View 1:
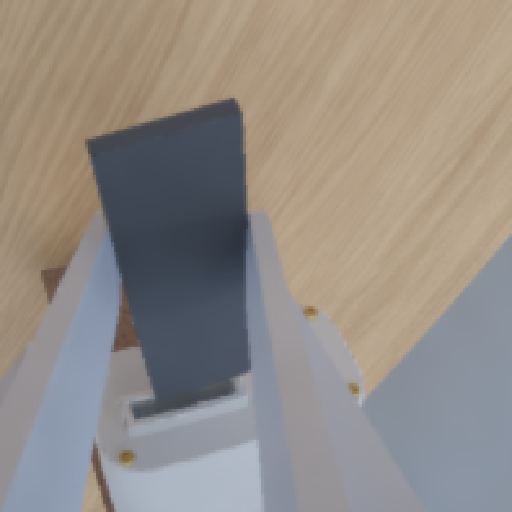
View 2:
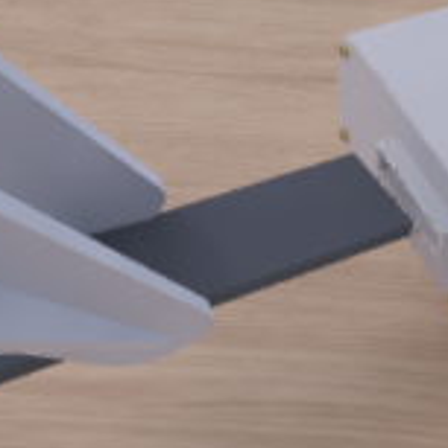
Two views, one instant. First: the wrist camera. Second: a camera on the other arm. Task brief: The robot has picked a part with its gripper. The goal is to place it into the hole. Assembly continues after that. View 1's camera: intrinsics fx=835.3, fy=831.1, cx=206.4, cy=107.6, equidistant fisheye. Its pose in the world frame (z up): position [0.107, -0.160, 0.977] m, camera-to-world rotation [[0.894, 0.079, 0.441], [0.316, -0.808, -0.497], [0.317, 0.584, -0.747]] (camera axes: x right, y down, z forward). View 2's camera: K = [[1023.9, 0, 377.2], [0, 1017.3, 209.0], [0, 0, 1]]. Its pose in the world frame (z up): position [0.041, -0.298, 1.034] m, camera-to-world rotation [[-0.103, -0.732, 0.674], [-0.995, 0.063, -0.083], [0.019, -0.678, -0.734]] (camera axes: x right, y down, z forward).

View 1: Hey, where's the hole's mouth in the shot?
[183, 397]
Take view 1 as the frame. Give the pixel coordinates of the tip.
[202, 380]
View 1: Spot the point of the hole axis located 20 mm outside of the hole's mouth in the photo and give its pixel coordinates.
[180, 353]
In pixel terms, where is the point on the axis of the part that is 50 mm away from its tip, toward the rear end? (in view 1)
[186, 278]
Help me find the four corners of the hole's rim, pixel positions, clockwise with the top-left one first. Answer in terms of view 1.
[129, 402], [229, 375], [236, 391], [134, 419]
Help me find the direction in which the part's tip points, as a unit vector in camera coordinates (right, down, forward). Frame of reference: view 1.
[0.06, 0.69, 0.72]
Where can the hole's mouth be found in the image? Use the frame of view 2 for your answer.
[406, 201]
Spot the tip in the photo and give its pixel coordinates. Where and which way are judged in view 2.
[382, 192]
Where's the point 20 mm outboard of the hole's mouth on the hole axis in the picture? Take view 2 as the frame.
[325, 228]
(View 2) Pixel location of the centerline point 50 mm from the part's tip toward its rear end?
[180, 260]
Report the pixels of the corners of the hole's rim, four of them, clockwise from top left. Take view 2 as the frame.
[380, 155], [434, 234], [433, 249], [379, 170]
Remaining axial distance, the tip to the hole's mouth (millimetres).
3 mm
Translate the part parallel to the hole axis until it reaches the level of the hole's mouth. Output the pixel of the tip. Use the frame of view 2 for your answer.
[394, 188]
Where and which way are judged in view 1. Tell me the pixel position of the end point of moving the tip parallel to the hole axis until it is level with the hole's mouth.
[202, 386]
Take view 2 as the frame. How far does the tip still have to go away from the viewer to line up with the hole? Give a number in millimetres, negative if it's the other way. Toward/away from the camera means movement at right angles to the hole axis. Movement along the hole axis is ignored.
-5
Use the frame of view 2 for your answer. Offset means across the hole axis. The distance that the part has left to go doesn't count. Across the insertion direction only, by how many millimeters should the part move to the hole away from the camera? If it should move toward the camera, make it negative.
-5 mm
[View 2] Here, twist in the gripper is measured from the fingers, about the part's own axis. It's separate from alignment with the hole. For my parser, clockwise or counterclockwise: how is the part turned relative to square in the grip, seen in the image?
counterclockwise
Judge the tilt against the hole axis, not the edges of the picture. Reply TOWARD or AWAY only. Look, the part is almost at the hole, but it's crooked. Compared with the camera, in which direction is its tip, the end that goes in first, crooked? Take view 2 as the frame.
AWAY
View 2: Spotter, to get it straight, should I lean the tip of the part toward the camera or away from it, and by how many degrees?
Toward the camera, 8.5°
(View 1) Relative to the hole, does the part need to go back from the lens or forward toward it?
Forward toward the lens, 3 mm.
